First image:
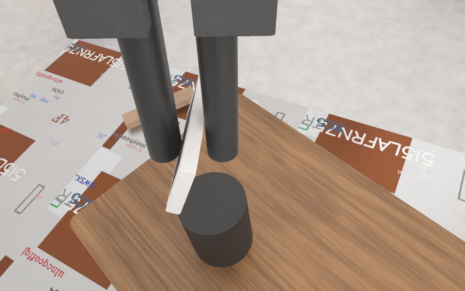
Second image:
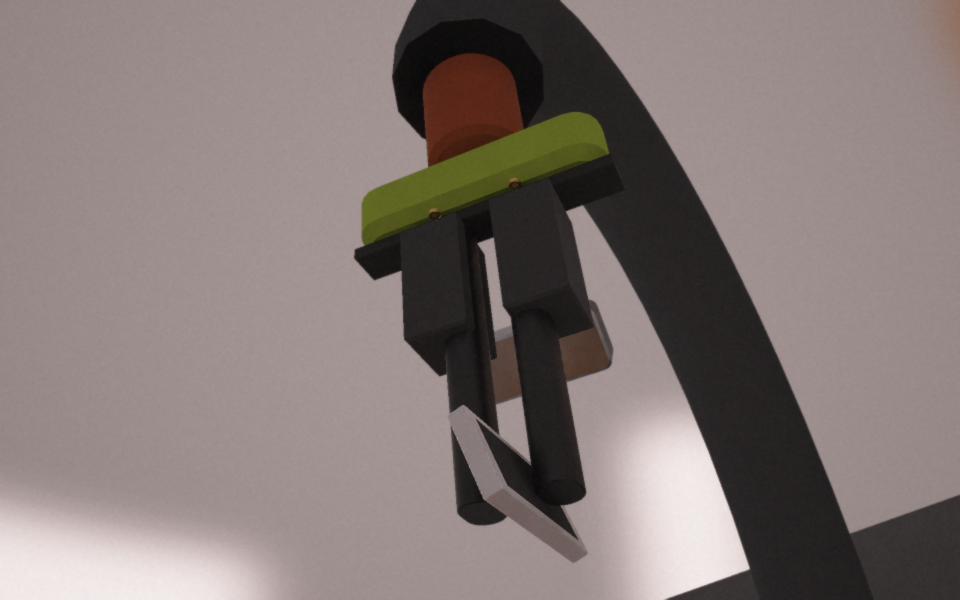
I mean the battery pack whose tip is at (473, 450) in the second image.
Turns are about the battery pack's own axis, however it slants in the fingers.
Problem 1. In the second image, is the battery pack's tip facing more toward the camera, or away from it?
Toward
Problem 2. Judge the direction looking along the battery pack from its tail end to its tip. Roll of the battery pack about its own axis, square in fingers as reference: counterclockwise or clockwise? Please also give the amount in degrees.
Clockwise, 18 degrees
